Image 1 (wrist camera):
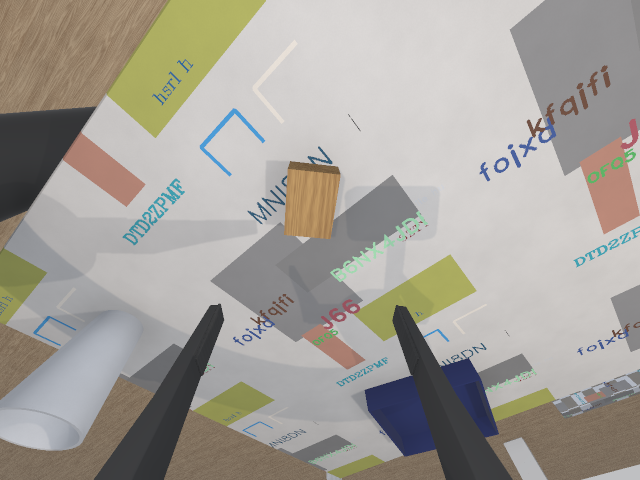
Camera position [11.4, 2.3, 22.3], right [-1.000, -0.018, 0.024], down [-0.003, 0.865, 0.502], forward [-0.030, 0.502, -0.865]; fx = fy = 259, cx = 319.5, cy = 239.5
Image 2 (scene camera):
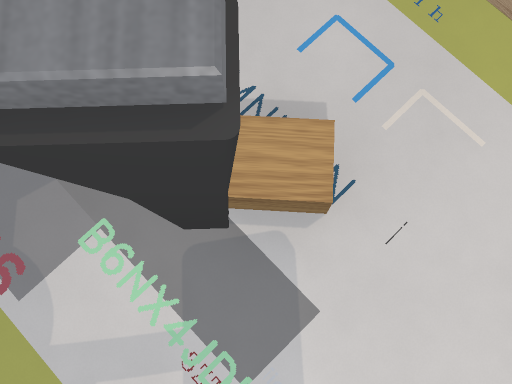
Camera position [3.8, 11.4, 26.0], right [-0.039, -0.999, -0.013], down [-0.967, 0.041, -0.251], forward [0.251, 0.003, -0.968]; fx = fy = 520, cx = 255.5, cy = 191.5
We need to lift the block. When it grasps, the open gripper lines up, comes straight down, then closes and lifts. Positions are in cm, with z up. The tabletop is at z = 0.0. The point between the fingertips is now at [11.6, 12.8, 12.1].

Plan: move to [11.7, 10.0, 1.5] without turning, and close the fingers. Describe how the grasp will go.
It's held firmly, and lifts cleanly.

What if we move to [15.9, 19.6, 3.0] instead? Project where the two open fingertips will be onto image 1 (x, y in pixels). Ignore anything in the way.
[217, 292] and [313, 293]

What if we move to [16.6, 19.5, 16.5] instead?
[119, 470] and [300, 467]
